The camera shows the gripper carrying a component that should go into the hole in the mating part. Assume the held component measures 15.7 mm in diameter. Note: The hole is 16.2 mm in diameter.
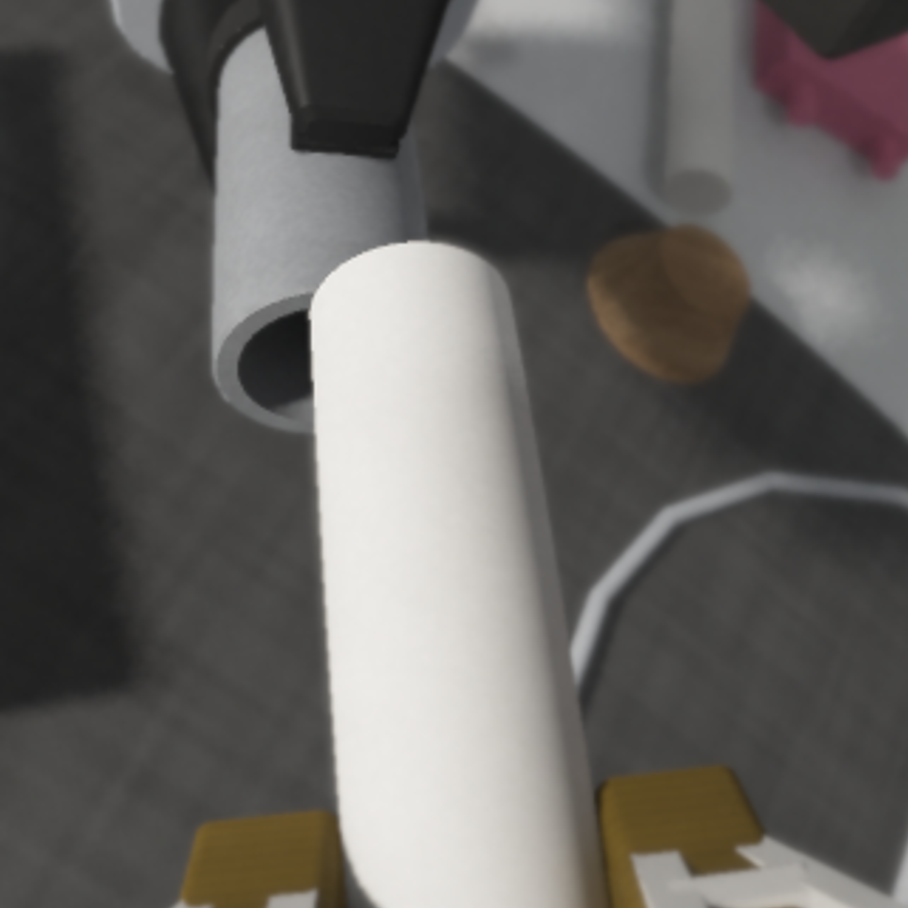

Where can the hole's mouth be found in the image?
(328, 367)

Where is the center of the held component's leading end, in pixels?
(410, 313)

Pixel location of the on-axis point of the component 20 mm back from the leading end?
(435, 525)

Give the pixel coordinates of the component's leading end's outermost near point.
(408, 242)

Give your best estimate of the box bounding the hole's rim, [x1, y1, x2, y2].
[237, 306, 418, 422]

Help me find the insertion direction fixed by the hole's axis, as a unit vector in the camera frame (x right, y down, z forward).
[-0.10, -0.92, 0.37]

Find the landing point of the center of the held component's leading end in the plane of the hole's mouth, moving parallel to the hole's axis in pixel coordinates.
(405, 263)

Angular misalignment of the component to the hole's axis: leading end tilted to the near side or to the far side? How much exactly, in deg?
0.0°

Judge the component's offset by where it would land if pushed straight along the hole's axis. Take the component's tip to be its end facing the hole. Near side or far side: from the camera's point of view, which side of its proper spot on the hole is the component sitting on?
Near side

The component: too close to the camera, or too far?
Too close
